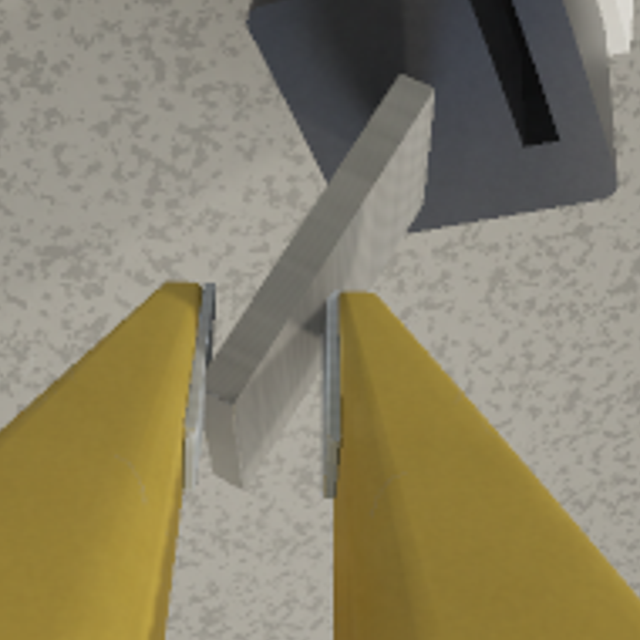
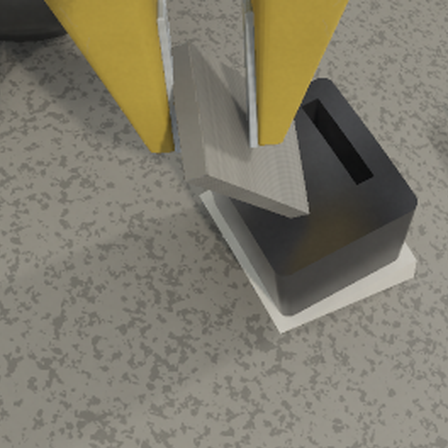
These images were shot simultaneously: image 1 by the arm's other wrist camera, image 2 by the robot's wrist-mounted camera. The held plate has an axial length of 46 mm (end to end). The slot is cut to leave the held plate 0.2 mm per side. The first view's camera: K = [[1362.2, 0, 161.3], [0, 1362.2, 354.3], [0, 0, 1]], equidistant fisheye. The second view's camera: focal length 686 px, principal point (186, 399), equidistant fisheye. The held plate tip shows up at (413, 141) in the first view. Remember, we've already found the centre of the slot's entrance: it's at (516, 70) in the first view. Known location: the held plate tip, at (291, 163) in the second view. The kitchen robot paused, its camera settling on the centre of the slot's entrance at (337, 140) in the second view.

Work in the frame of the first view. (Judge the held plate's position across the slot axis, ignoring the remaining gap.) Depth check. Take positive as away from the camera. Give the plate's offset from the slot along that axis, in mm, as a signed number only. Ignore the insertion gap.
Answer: +7
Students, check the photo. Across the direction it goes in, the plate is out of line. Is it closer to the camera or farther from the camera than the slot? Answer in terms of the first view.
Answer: Farther
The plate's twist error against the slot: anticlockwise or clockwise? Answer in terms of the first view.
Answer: The twist error is clockwise.
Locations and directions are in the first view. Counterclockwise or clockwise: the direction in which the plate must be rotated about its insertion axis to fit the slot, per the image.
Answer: counterclockwise
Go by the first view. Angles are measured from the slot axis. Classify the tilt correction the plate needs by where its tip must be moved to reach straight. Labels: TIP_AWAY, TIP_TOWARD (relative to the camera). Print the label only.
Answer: TIP_AWAY
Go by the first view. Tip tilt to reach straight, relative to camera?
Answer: 11° away from the camera.
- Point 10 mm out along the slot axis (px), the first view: (516, 123)
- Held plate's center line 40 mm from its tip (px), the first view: (251, 396)
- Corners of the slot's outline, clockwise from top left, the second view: (300, 106), (317, 98), (374, 176), (356, 185)
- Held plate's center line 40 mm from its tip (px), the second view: (205, 118)
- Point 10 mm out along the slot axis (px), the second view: (338, 118)
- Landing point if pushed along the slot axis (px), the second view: (292, 175)
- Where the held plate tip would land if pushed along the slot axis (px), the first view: (415, 110)
